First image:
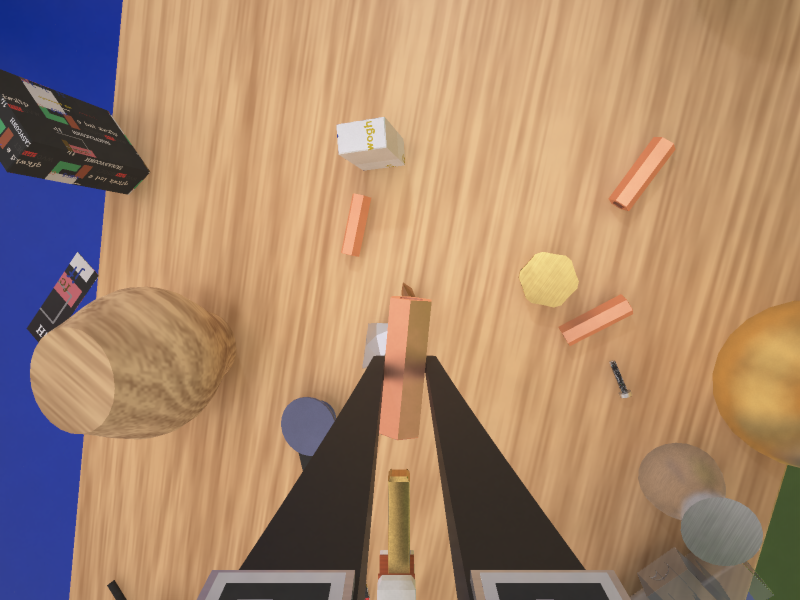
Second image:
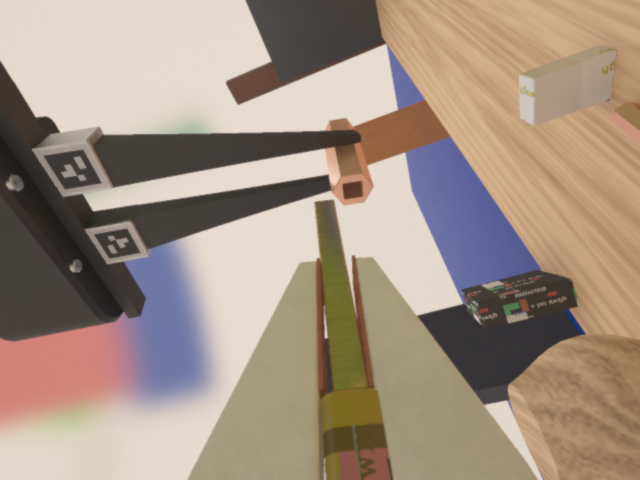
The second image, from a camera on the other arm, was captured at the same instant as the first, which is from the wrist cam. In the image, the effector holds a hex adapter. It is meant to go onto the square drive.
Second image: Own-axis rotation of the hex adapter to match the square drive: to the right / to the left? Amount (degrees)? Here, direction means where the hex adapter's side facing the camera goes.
3° right

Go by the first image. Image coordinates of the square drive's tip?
[399, 472]

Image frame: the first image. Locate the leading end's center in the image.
[399, 431]

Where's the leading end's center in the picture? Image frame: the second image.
[352, 190]

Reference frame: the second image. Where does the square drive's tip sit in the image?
[324, 207]

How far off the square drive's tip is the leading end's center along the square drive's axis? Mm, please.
8.2 mm

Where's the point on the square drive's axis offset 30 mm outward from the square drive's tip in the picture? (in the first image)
[399, 372]

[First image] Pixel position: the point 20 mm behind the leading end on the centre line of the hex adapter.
[404, 369]

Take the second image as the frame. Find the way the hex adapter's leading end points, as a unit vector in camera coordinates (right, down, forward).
[0.05, 0.69, -0.73]

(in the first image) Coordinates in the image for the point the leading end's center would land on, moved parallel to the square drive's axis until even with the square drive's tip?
[399, 456]

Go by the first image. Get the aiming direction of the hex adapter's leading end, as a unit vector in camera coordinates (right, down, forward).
[-0.09, 0.99, 0.09]

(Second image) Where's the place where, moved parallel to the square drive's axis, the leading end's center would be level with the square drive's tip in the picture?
[356, 203]

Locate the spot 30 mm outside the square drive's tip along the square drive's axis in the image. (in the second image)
[318, 164]

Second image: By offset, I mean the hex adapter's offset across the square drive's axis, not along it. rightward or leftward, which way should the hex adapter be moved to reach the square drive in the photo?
leftward

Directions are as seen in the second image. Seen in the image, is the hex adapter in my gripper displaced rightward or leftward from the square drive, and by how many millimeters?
Rightward, 10.1 mm

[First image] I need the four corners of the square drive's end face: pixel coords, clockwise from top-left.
[390, 468], [407, 468], [408, 477], [389, 477]

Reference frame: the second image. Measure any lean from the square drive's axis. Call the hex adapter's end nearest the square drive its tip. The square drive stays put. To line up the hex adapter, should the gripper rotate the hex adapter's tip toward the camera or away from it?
Rotate the tip 5° toward the camera.

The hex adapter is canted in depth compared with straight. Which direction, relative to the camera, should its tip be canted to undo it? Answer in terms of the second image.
Toward the camera
